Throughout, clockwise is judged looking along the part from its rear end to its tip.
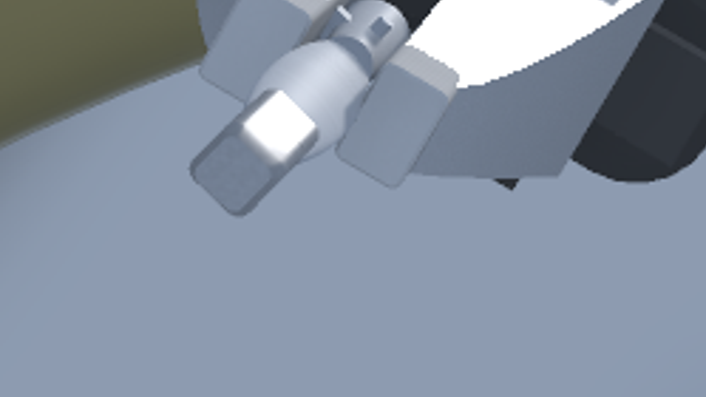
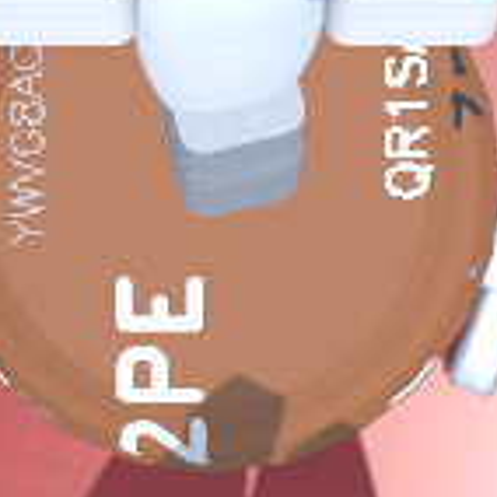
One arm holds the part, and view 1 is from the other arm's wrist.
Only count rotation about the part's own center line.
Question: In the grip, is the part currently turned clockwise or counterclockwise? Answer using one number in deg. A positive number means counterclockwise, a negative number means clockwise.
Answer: 14
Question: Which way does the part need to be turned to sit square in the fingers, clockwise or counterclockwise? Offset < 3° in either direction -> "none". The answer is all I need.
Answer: clockwise
